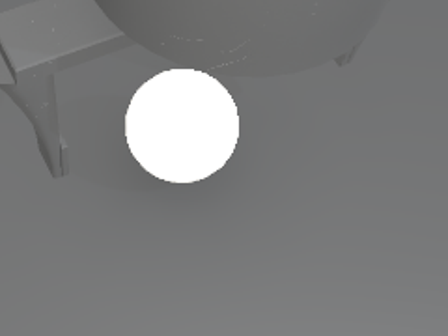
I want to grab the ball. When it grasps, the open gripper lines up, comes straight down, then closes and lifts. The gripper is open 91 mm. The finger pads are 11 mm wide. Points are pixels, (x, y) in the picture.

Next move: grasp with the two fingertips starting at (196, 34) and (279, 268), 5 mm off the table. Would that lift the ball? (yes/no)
no
